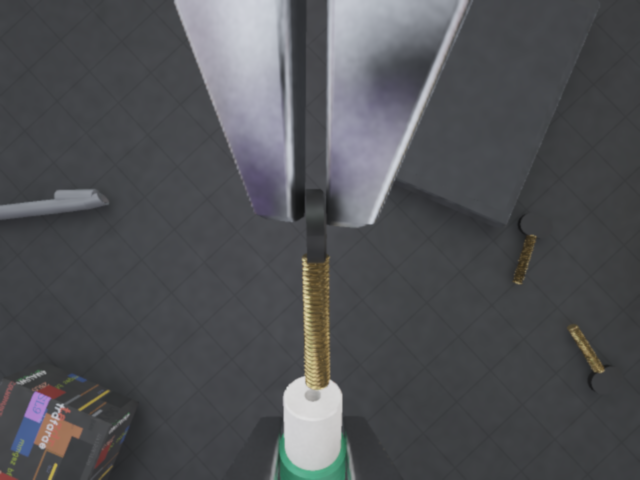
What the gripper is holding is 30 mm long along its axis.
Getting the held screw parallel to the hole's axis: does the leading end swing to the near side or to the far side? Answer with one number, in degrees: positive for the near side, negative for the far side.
-4
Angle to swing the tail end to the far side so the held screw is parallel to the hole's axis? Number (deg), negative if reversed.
-4
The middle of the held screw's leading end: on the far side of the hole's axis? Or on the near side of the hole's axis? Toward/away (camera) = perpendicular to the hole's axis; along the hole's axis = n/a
Near side
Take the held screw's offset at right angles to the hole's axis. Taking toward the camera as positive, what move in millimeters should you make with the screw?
-22.6 mm
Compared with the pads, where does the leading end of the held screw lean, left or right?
Right
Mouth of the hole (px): x=312, y=395
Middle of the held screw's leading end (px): x=317, y=382
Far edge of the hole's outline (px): x=313, y=388
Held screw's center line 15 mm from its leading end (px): x=316, y=293
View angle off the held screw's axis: 52°
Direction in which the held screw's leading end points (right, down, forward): [0.01, 0.97, 0.24]
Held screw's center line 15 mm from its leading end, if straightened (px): x=318, y=296
